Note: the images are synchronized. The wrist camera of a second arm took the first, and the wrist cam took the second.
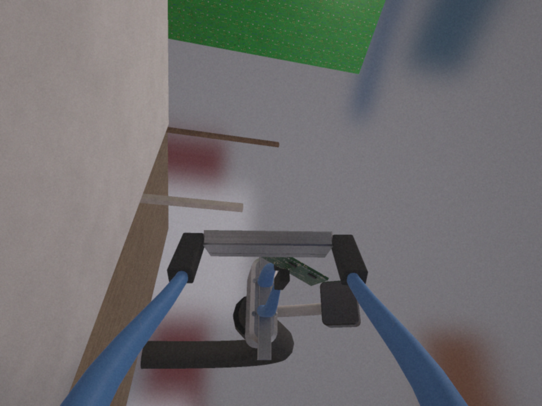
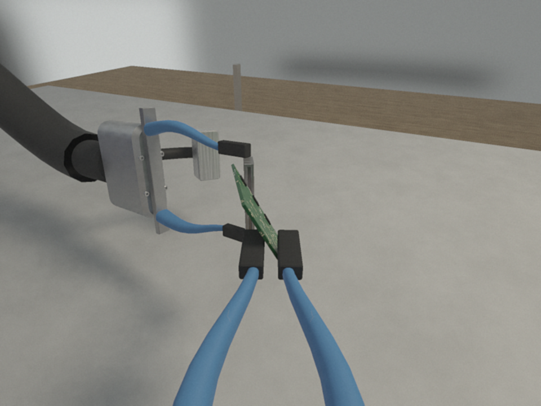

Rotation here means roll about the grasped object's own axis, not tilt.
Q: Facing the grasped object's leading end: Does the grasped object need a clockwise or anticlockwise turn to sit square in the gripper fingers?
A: Anticlockwise
